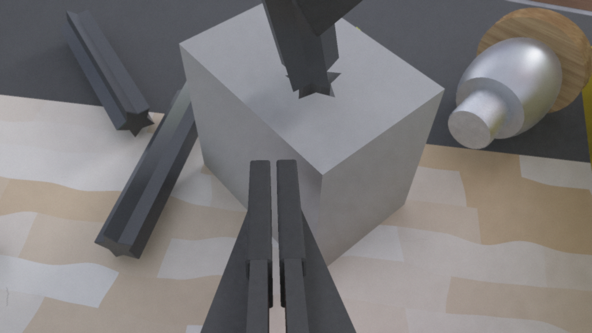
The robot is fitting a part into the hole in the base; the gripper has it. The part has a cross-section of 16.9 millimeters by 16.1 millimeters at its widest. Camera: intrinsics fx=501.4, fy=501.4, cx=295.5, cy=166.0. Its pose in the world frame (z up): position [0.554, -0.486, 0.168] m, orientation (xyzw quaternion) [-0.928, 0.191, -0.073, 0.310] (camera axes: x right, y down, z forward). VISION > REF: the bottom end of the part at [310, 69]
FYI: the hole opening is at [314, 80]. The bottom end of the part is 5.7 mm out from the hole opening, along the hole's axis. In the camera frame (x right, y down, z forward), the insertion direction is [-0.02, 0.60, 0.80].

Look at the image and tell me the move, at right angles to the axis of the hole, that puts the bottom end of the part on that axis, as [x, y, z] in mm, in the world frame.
[1.8, 0.7, 0.0]

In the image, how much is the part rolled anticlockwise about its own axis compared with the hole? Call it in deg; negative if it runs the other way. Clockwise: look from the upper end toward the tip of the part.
-4

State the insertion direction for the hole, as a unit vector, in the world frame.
[0.00, 0.00, -1.00]

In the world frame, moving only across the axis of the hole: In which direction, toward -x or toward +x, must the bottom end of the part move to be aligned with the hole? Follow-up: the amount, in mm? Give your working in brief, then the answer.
Move to the right ≈ 1.3 mm, along [0.89, -0.45, 0.00]
Move further from the camera ≈ 1.4 mm, along [0.45, 0.89, 0.00]
x: 1.3 × 0.89 + 1.4 × 0.45 = 1.8 mm
Final answer: 1.8 mm +x

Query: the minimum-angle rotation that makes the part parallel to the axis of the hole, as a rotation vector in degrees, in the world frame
[-10, 15, 0]

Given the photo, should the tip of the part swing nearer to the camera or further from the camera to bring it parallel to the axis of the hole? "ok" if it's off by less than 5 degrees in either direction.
nearer

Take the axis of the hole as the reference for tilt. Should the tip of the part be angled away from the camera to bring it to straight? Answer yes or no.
no

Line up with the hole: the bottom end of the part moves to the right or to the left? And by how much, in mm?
1.3 mm right

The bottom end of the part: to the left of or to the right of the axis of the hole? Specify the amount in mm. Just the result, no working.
1.3 mm left

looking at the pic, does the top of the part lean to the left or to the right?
left

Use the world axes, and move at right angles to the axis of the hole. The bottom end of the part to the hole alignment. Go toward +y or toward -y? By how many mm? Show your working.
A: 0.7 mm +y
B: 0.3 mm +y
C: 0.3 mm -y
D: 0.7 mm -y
Move to the right ≈ 1.3 mm, along [0.89, -0.45, 0.00]
Move further from the camera ≈ 1.4 mm, along [0.45, 0.89, 0.00]
y: 1.3 × -0.45 + 1.4 × 0.89 = 0.7 mm
Final answer: A

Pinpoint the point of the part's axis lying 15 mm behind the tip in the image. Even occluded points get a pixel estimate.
[303, 38]

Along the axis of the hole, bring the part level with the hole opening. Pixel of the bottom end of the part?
[309, 83]

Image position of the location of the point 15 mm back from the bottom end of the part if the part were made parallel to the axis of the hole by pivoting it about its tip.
[312, 26]

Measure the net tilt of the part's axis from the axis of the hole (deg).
18
